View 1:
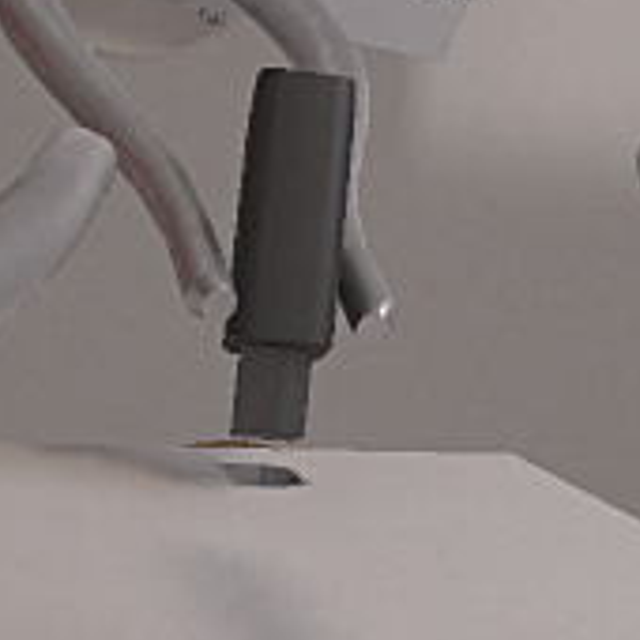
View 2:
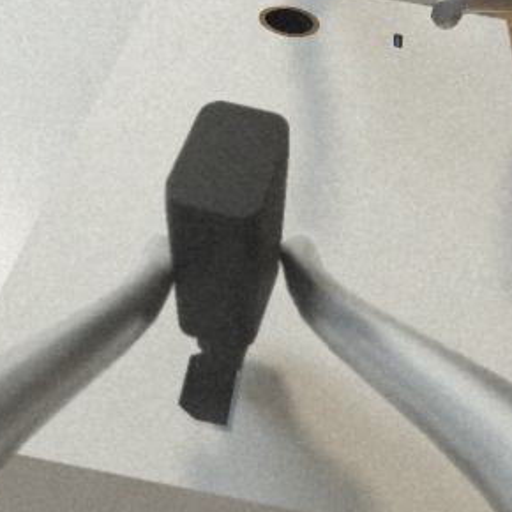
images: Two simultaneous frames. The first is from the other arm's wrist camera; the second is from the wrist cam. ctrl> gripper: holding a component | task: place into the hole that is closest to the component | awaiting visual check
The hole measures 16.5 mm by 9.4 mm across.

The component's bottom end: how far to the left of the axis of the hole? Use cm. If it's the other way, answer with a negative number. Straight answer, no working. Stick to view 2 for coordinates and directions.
-0.22
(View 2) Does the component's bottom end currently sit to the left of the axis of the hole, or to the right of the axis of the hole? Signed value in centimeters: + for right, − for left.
0.22
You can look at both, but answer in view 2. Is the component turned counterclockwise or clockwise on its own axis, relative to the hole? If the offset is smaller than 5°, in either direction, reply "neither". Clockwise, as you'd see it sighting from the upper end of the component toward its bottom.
Clockwise
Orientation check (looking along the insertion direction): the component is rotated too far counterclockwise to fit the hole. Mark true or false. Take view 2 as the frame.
False
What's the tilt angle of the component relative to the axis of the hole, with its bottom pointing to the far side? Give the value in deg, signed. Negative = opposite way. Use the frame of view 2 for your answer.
11
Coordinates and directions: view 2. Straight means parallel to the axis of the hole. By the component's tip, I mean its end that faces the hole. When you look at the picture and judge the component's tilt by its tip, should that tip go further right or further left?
The tip should go further left.
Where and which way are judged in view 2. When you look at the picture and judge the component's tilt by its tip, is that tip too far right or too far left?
The tip is too far right.
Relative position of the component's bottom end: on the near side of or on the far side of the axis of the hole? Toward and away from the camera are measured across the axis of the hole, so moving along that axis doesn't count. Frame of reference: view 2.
Far side
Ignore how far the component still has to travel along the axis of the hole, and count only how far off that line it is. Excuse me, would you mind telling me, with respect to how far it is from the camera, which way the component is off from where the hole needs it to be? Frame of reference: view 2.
Too far from the camera
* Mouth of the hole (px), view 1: (263, 475)
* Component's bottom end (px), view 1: (266, 436)
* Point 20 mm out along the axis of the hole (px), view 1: (273, 331)
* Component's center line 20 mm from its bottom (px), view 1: (282, 288)
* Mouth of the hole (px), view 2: (208, 384)
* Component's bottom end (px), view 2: (230, 327)
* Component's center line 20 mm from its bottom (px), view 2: (229, 268)
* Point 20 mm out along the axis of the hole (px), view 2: (219, 313)
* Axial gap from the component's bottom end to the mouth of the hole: 0.68 cm
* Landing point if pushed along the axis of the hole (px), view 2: (226, 350)
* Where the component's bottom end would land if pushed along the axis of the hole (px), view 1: (263, 487)
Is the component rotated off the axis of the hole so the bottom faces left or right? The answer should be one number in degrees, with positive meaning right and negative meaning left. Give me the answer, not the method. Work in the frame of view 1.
-2
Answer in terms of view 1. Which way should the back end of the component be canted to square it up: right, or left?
It should be canted left.
